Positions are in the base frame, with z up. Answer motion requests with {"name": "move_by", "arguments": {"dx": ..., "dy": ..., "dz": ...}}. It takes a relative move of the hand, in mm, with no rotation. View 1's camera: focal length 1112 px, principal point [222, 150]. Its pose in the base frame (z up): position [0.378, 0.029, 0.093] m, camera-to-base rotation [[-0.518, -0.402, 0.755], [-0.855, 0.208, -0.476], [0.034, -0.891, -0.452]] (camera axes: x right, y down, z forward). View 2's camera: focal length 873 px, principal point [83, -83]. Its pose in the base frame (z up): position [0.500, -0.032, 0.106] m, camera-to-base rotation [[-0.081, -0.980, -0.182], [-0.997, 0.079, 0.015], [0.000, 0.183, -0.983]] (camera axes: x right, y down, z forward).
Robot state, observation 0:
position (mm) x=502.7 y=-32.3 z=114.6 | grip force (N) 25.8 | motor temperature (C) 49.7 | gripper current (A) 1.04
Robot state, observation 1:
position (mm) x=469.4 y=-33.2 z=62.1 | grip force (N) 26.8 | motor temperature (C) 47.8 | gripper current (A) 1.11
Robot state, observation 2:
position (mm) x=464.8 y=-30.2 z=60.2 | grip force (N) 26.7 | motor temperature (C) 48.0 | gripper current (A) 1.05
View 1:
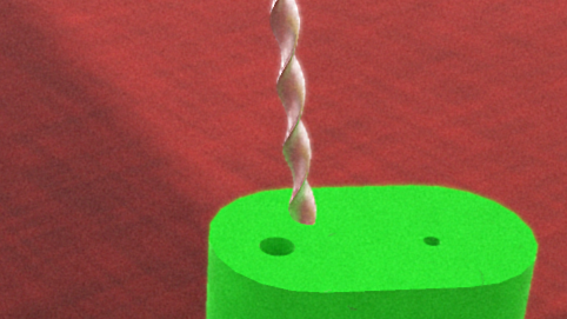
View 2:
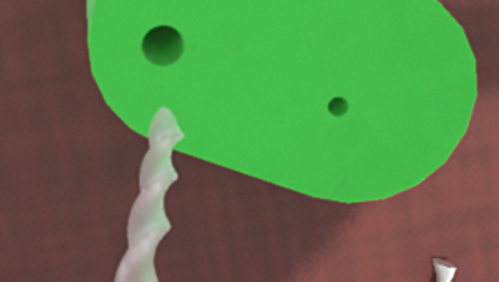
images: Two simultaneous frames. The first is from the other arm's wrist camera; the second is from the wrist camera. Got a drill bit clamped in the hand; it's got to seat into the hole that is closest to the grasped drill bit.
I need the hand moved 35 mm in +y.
{"name": "move_by", "arguments": {"dx": 0.0, "dy": 35.0, "dz": 0.0}}
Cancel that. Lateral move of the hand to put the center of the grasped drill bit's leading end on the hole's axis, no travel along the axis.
{"name": "move_by", "arguments": {"dx": 5.2, "dy": -0.4, "dz": 0.0}}
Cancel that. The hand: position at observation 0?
x=502.7 y=-32.3 z=114.6
